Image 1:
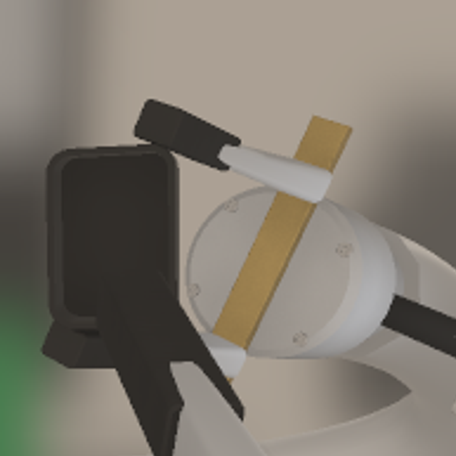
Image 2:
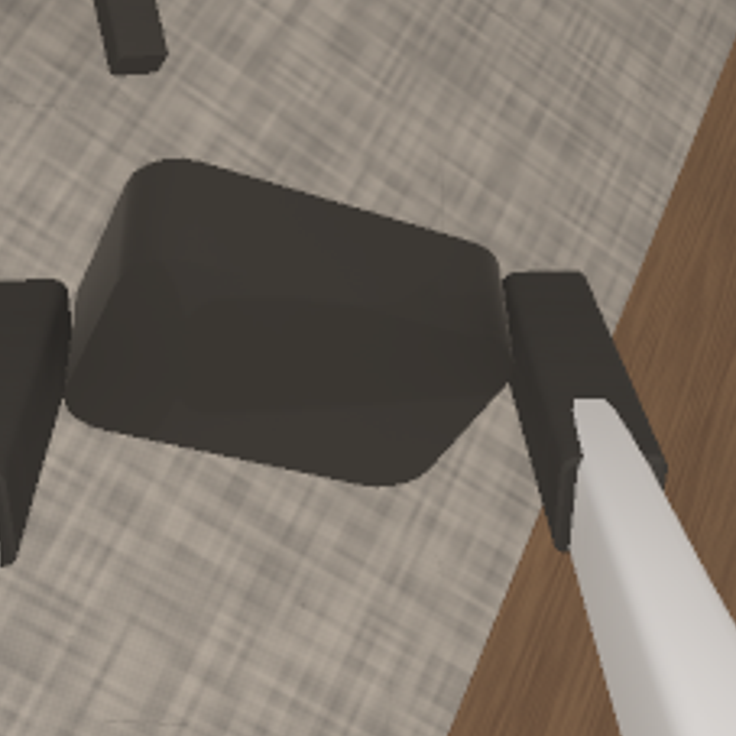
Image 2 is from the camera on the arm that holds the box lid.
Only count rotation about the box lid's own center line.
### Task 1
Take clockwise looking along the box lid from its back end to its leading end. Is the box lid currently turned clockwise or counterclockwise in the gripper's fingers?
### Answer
clockwise
